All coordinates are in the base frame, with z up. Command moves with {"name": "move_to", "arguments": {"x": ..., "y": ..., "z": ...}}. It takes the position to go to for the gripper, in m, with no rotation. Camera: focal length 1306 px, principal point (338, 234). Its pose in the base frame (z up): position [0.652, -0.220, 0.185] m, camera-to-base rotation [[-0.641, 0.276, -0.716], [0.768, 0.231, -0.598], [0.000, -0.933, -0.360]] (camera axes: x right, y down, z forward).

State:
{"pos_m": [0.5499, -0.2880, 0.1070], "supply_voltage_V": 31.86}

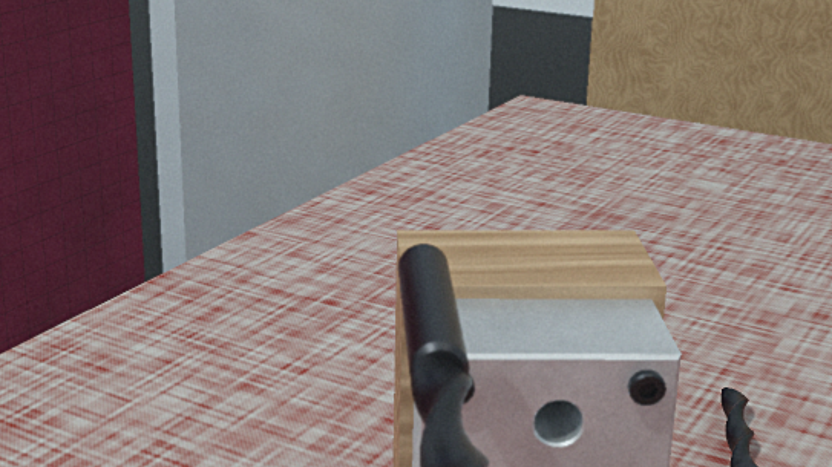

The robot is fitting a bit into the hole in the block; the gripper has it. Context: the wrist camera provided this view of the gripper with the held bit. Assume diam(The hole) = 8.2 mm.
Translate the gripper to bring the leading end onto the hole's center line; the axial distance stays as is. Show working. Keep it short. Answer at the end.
Now at [0.5499, -0.2880, 0.1070]
Move by [-0.0153, 0.0185, -0.0317]
x: 0.5499 - 0.0153 = 0.5346
y: -0.2880 + 0.0185 = -0.2695
z: 0.1070 - 0.0317 = 0.0753
Final answer: {"name": "move_to", "arguments": {"x": 0.5346, "y": -0.2695, "z": 0.0753}}
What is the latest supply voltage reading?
31.86 V
